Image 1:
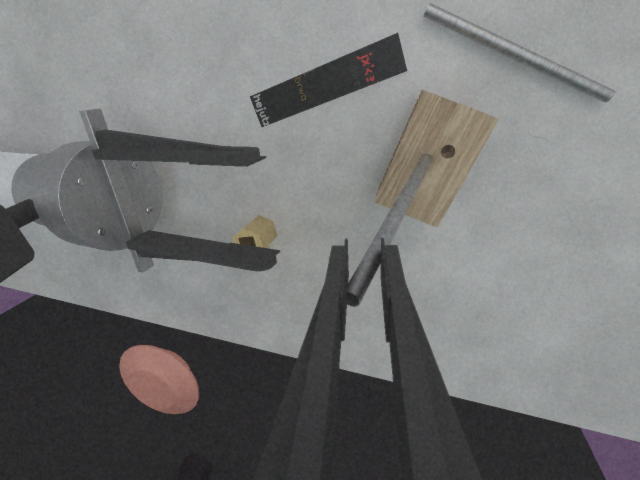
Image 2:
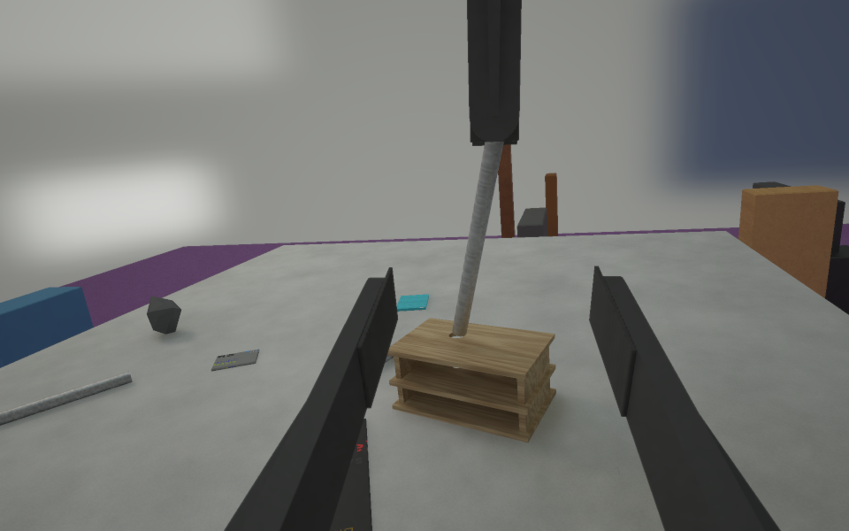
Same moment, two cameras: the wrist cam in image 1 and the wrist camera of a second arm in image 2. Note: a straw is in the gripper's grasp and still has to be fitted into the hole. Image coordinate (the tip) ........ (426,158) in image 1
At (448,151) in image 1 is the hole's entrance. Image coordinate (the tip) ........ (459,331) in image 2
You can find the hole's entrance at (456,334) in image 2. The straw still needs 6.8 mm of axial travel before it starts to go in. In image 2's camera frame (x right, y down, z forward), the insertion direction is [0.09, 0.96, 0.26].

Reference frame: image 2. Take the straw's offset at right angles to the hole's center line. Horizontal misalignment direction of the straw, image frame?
right
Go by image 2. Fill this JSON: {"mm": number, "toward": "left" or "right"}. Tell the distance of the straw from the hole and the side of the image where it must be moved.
{"mm": 1, "toward": "left"}
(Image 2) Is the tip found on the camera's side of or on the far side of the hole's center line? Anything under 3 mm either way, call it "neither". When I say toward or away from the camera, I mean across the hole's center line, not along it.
camera's side
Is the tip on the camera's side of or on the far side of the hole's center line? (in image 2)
camera's side
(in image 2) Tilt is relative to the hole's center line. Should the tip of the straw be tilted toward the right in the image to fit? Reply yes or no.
yes
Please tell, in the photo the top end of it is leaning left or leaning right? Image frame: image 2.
right
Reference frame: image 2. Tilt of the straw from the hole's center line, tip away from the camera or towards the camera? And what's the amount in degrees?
away, 16 degrees
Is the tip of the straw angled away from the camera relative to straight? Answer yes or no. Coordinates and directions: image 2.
yes
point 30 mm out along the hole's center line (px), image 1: (453,162)
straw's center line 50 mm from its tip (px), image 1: (402,203)
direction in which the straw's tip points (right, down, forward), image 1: [0.45, -0.58, 0.68]
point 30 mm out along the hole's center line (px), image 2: (452,278)
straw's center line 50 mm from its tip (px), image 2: (476,239)
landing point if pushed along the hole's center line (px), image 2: (460,344)
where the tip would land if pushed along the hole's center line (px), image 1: (426,156)
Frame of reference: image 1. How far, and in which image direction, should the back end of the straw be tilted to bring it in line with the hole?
13° to the right
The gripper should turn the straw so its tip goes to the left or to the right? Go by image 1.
So the tip goes to the left.
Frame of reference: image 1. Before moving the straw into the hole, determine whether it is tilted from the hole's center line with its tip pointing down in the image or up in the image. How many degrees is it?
up, 14 degrees
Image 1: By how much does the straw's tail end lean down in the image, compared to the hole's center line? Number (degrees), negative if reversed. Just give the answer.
+14
